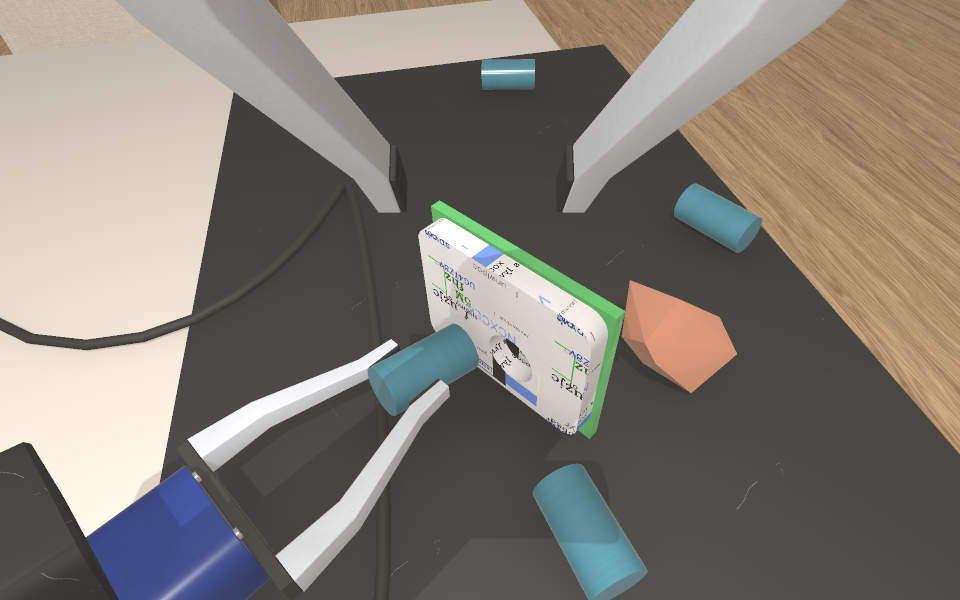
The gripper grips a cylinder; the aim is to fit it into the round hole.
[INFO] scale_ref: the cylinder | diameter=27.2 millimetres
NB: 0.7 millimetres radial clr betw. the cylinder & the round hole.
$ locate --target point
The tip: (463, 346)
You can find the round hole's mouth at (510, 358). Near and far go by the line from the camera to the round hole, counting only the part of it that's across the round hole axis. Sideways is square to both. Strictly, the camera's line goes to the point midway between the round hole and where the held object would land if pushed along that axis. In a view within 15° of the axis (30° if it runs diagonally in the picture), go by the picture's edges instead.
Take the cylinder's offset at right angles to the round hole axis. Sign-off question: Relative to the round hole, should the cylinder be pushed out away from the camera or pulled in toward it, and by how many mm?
In toward the camera, 26.5 mm

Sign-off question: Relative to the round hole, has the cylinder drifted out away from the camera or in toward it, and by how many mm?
Out away from the camera, 26.5 mm

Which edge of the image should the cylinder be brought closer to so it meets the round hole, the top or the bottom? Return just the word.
bottom

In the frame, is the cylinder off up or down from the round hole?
up

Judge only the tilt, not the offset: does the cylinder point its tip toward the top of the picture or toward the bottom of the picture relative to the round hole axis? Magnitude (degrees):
down, 9 degrees

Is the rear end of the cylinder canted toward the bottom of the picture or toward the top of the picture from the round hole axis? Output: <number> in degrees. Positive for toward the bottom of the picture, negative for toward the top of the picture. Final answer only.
-9
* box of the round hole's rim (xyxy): [489, 335, 532, 381]
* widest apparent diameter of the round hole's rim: 57 px
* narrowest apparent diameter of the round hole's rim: 26 px
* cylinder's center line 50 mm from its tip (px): (382, 391)
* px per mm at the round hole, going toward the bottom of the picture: 2.0
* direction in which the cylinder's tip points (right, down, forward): [0.78, -0.41, 0.47]
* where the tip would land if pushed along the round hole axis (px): (467, 342)
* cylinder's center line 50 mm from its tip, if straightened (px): (391, 404)
